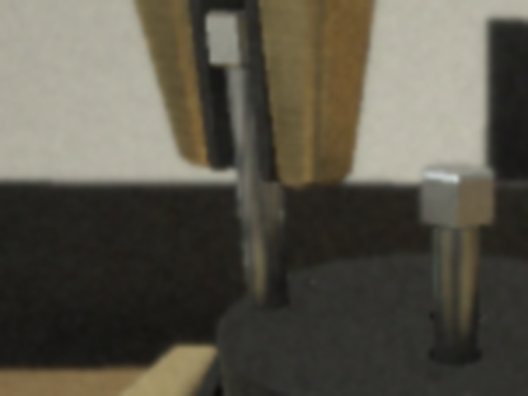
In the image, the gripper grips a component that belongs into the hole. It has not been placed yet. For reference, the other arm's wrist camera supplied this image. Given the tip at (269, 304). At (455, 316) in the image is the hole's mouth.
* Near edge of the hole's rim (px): (458, 325)
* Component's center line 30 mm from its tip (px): (248, 73)
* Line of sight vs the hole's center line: 69 degrees
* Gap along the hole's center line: 0 mm
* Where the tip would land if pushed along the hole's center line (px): (269, 305)
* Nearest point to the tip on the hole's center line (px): (455, 315)
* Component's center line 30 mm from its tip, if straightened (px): (248, 73)
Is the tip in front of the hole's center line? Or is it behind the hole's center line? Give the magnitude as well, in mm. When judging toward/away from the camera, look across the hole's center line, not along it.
Behind, 7 mm
